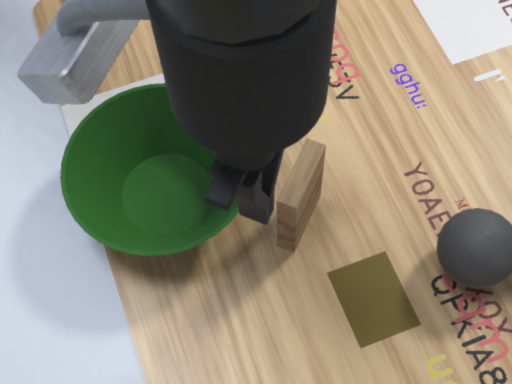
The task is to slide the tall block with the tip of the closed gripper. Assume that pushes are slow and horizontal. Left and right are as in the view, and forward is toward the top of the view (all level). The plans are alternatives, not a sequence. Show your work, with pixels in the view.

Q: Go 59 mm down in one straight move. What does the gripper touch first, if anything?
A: Path of the gripper's tip: [256, 211] to [259, 246]
Height above the table: 113 mm to 55 mm
Nothing is in the way.
Answer: Nothing

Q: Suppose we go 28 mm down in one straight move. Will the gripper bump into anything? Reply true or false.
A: Path of the gripper's tip: [256, 211] to [258, 228]
Height above the table: 113 mm to 86 mm
Nothing is in the way.
Answer: false
